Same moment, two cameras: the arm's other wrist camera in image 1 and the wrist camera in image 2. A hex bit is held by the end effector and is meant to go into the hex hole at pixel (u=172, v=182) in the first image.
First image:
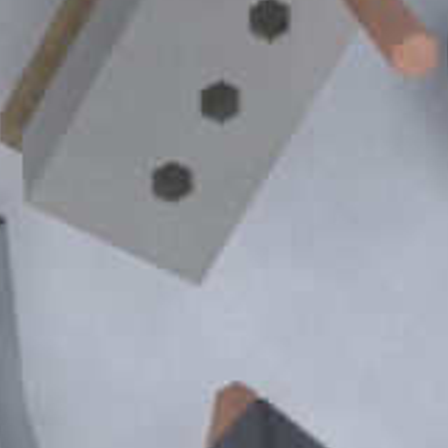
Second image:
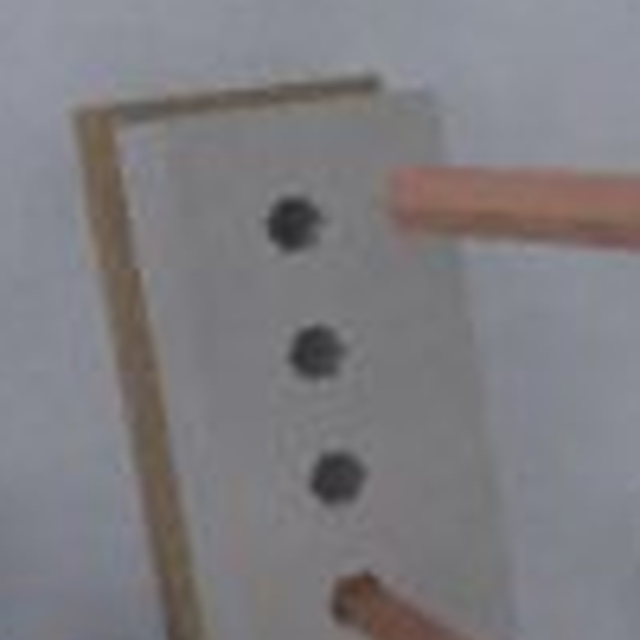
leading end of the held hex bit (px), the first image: [237, 402]
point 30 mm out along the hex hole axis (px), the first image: [198, 279]
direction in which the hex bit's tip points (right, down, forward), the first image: [0.12, -0.16, 0.98]
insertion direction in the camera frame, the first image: [-0.07, -0.34, 0.94]
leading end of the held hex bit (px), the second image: [408, 198]
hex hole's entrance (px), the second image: [297, 224]
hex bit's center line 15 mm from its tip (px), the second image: [530, 205]
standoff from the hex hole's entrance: 50 mm
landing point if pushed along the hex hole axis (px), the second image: [248, 195]
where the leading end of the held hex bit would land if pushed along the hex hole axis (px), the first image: [185, 217]
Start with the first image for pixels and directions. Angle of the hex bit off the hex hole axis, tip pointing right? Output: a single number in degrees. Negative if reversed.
+7.9
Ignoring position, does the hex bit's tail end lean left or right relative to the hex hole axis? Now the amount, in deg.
7.9 degrees left
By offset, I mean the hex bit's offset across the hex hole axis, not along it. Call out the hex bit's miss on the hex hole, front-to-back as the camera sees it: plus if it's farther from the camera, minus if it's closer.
+5 mm
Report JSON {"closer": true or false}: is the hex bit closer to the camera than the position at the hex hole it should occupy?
{"closer": false}
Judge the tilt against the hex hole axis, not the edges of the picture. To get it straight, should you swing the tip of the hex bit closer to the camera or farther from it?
closer
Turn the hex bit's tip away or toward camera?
toward
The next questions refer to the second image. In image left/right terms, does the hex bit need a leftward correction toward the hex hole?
No
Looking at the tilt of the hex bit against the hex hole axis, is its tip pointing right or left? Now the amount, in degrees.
15.0 degrees left
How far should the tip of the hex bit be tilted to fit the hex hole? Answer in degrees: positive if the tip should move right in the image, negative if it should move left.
+15.0°
